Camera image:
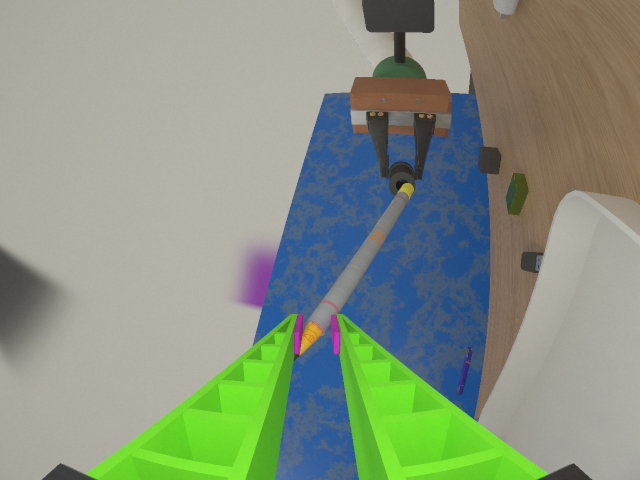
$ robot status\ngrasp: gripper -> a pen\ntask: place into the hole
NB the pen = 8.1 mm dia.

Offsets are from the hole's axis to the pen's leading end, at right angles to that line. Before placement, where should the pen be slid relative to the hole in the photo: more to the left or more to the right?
It should be slid more to the left.
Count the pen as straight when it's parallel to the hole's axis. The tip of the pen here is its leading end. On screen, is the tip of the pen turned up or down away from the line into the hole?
up
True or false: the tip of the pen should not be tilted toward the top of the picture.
True
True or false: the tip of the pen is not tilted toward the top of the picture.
False
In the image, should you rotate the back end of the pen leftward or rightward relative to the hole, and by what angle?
Rightward, 16°
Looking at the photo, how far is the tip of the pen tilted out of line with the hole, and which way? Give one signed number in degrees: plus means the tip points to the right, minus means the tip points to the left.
16°
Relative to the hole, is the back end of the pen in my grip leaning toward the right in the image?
No
